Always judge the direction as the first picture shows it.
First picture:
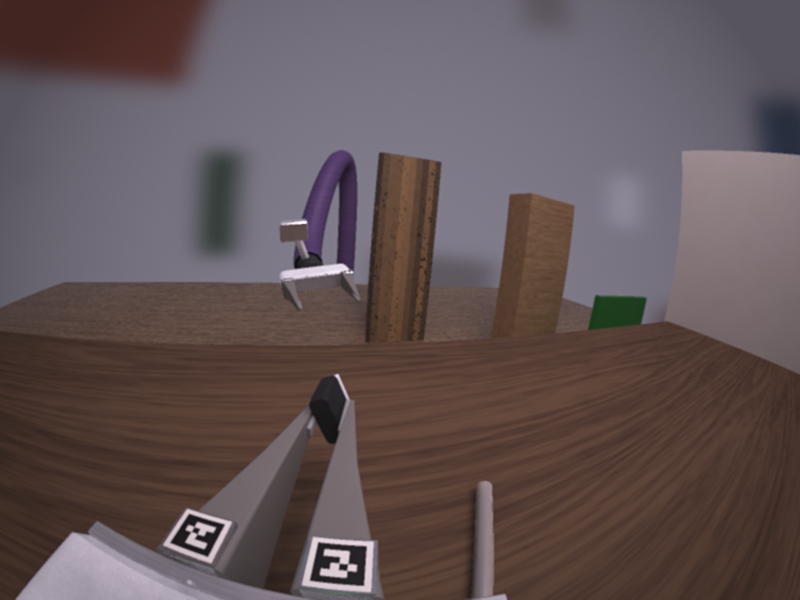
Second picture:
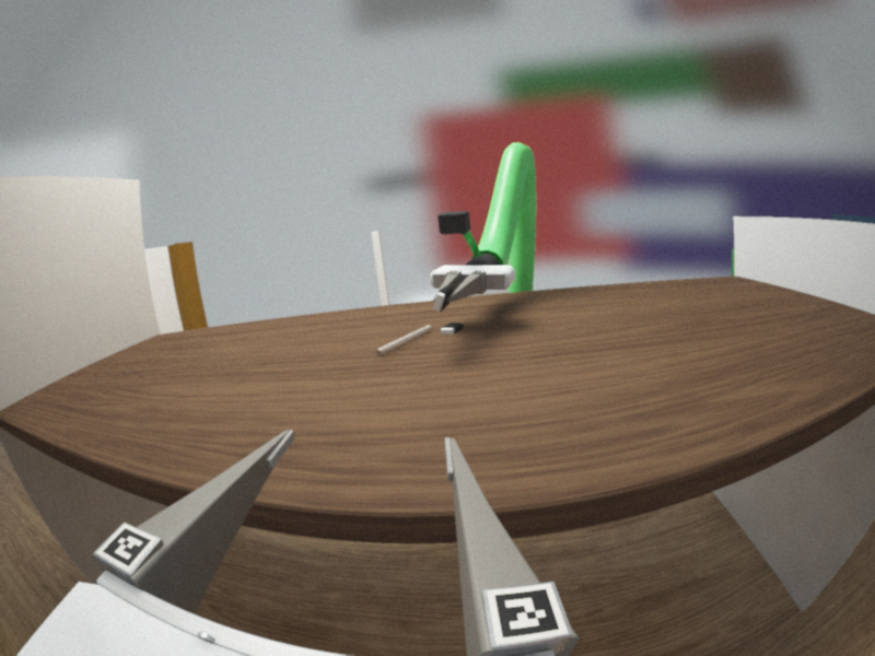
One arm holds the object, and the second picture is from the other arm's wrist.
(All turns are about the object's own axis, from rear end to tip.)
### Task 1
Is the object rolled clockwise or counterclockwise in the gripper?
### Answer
Counterclockwise

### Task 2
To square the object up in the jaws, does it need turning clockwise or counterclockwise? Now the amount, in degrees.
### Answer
Clockwise, 20°
